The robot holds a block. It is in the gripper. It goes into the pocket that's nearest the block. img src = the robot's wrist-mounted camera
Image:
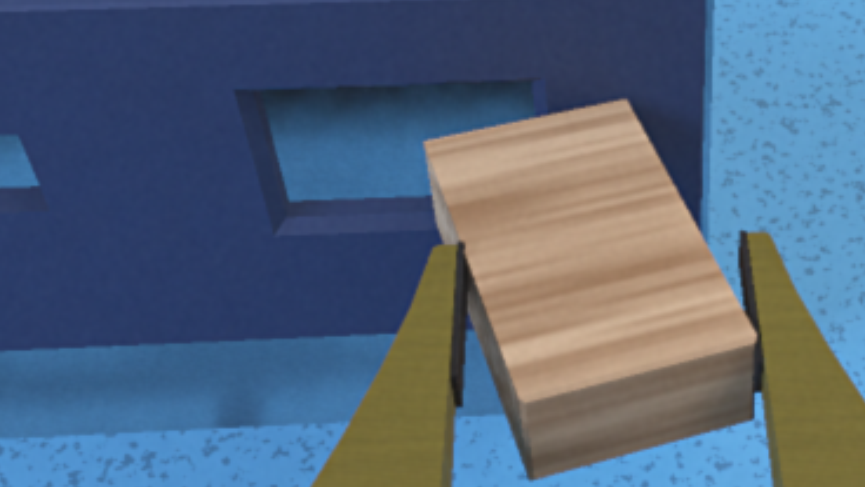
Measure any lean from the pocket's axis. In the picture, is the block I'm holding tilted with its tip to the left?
Yes

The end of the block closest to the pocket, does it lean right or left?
It leans left.

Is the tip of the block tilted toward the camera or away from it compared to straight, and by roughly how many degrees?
Away from the camera, 6°

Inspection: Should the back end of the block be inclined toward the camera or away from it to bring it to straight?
The back end should be inclined 6° away from the camera.

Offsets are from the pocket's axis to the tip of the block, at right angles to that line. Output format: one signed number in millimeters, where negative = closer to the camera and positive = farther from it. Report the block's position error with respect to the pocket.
-4.2

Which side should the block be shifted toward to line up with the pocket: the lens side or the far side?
the far side

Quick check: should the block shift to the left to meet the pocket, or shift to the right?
It should shift to the left.

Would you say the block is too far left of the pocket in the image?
No

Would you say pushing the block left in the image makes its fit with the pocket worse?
No
